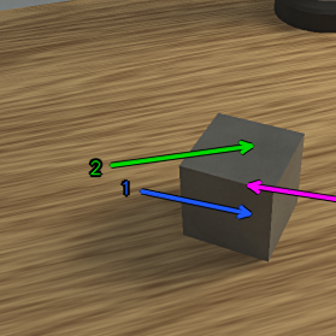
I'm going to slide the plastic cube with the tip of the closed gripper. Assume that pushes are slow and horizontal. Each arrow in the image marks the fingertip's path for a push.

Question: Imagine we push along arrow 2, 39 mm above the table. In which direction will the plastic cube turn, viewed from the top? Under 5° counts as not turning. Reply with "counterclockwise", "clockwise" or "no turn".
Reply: clockwise
